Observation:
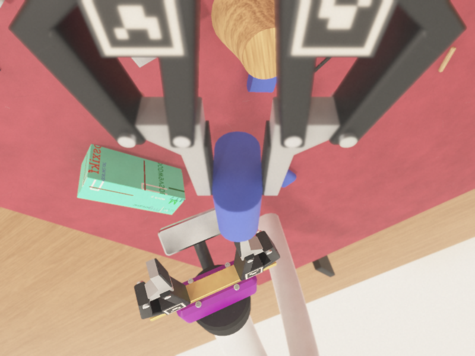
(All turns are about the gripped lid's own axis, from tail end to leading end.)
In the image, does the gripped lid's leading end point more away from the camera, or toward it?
away
